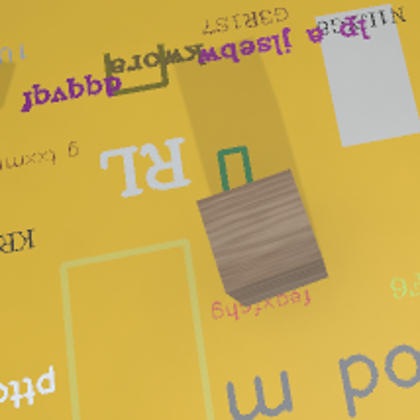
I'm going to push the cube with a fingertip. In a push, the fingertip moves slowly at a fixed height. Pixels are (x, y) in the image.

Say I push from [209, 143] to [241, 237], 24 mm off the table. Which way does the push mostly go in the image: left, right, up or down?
down

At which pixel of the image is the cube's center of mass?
[266, 241]

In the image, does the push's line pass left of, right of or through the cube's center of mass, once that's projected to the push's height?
Left of it

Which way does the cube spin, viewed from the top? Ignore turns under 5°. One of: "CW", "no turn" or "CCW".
CCW
